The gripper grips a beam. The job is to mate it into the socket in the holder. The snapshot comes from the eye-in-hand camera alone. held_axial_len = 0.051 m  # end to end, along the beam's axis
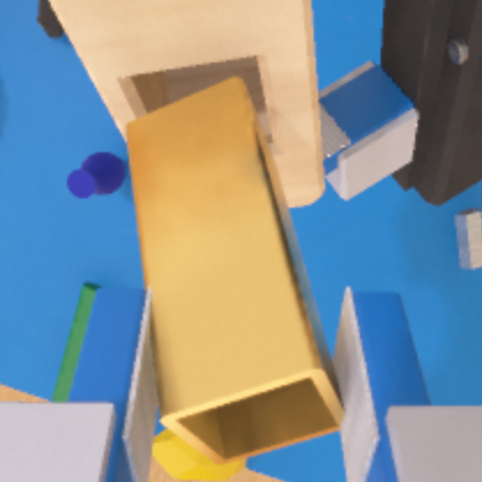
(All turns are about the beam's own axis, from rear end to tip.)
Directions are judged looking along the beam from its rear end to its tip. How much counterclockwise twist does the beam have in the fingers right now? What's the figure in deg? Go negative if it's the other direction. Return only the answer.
20
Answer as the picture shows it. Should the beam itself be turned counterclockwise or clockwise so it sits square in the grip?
Clockwise
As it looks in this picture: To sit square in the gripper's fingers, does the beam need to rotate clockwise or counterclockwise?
Clockwise
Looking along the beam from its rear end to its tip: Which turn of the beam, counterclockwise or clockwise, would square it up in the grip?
Clockwise
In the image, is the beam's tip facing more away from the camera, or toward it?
Away
